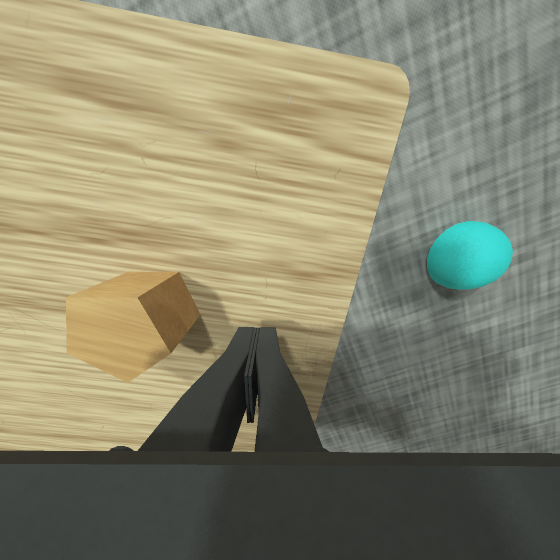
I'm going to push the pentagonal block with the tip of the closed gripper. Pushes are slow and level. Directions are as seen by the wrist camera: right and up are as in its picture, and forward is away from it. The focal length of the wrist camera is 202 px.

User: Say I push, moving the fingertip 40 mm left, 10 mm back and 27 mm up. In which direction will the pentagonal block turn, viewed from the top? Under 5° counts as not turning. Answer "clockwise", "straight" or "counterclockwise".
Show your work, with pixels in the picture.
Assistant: The push goes from (257, 347) to (162, 292).
In the picture, it goes mostly left.
The center of mass is at (141, 318).
The push's line passes above the center of mass.
Pushing left, above the center of mass, turns it counterclockwise.
Answer: counterclockwise

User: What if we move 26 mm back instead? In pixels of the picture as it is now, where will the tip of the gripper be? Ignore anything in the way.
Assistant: (249, 371)

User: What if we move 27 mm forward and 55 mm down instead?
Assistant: (262, 421)

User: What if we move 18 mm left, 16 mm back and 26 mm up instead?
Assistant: (210, 296)

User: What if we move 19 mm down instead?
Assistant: (257, 386)

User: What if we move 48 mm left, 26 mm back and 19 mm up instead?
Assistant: (115, 319)
